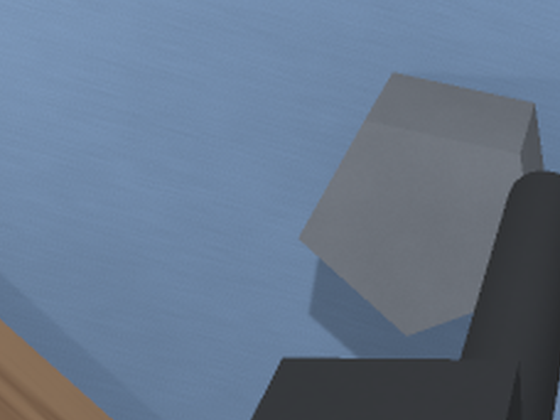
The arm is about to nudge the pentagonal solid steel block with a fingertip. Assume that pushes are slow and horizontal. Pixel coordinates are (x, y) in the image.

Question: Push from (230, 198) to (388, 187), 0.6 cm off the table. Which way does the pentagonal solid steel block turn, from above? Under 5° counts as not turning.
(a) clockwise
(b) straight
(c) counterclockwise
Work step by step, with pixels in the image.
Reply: In the image, it goes mostly right.
The center of mass is at (437, 200). Projected to the push's height, it's at (444, 183).
The push's line passes through the center of mass.
Pushing right, through the center of mass, slides it with almost no turn.
Answer: b
